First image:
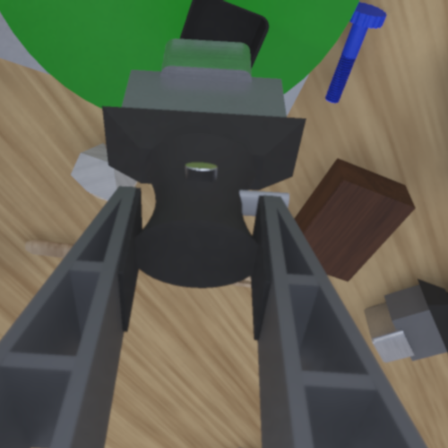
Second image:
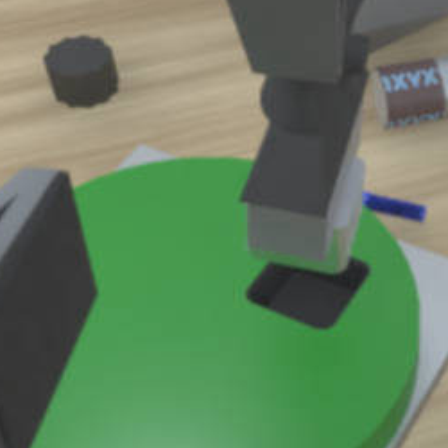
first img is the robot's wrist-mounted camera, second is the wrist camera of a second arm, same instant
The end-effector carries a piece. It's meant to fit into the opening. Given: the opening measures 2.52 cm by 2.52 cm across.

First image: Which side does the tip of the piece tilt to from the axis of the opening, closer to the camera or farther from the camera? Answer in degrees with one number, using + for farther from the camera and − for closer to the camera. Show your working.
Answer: Tip at x=205, y=78
50 mm back along its center line: x=200, y=184
If it were straight, that would be at x=199, y=170
The difference has a component of 14.2 px farther from the camera
At about 3.46 px/mm, that's 14.2 / 3.46 = 4.1 mm
Its back end leans asin(4.1 / 50) = 5° that way, so its tip points closer to the camera
Answer: -5
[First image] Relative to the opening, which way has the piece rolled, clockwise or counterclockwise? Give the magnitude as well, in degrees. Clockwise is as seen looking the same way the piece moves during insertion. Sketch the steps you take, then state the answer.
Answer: Across its tip, its midline runs from x=167, y=75 to x=244, y=80
Matched to the opening, that would run from x=169, y=65 to x=241, y=90
So it's rolled about 17° counterclockwise
Answer: counterclockwise, 17 degrees
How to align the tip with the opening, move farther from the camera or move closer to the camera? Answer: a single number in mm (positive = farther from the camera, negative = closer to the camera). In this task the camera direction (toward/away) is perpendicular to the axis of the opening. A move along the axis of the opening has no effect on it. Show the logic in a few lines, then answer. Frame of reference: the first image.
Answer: The first image: tip at x=205, y=78, opening at x=219, y=44
The second image: tip at x=305, y=232, opening at x=308, y=281
Let g be the gap along the axis, d the offset away from the first image's camera, and s the offset to the right in the first image
s ≈ -4.0 mm
In the first image it looks 9.7 mm out along the axis: 0.36 g + 0.93 d + 0.03 s = 9.7
In the second image it looks 12.6 mm out along the axis: 0.66 g - 0.2 d + 0.73 s = 12.6
Solving: g = 23.9 mm, d = 1.3 mm
Answer: -1.3
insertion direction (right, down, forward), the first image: [0.04, -0.67, 0.74]
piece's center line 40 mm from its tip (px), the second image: x=309, y=110
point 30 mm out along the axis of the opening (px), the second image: x=302, y=203
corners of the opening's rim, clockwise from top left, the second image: x=292, y=236, x=371, y=266, x=327, y=330, x=244, y=297
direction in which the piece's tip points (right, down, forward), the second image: [-0.13, 0.63, 0.76]
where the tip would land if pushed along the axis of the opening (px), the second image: x=310, y=293
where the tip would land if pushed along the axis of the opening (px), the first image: x=208, y=47
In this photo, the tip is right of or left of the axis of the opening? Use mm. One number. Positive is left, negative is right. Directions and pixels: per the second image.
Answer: -0.2
